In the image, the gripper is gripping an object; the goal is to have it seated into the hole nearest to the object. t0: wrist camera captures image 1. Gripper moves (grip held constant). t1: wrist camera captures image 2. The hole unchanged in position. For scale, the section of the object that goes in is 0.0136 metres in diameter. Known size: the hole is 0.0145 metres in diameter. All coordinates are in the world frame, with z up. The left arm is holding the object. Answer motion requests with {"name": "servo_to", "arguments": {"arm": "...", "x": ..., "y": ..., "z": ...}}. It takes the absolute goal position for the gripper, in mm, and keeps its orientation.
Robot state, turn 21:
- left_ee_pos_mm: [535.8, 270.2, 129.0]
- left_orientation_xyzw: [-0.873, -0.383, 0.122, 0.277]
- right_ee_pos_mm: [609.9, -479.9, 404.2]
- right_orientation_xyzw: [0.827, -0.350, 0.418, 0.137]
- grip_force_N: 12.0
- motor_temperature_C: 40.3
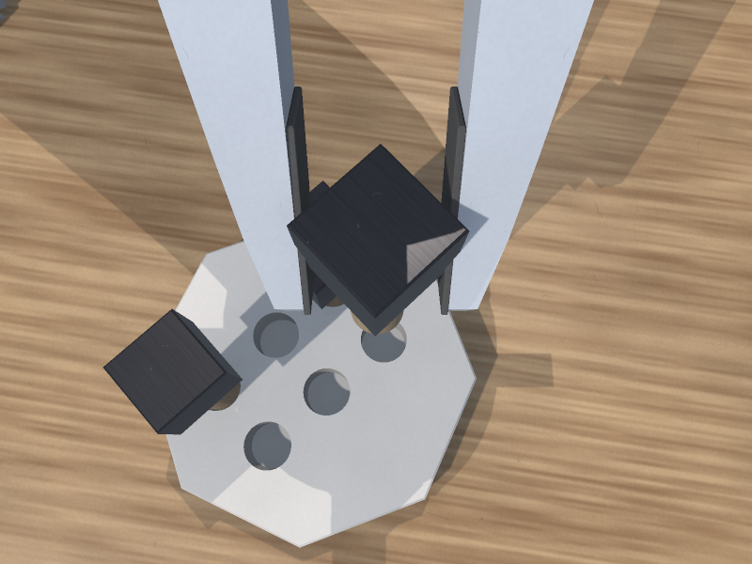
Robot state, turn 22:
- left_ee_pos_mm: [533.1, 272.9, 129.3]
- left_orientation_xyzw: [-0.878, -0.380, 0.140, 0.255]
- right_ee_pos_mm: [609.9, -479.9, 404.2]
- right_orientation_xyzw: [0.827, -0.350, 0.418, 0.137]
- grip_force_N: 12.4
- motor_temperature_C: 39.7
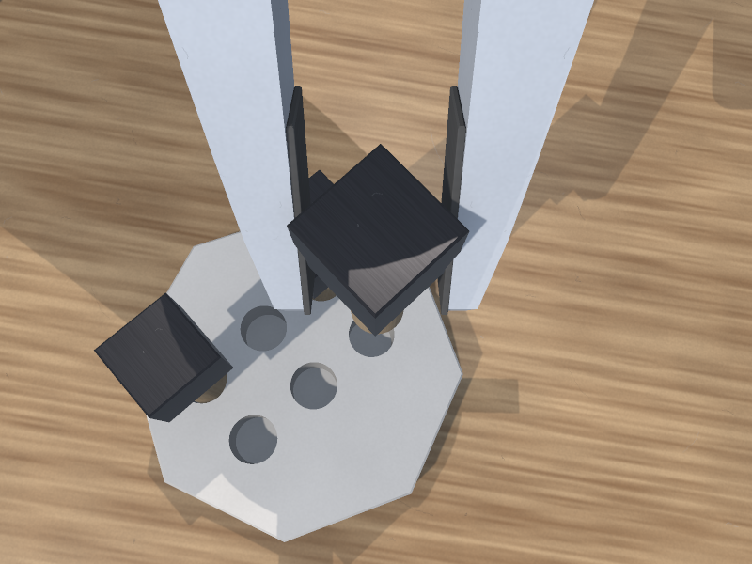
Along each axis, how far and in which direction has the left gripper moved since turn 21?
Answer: [-2.7, 2.7, 0.3]

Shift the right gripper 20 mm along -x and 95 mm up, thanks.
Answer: {"name": "servo_to", "arguments": {"arm": "right", "x": 589.9, "y": -479.9, "z": 499.2}}
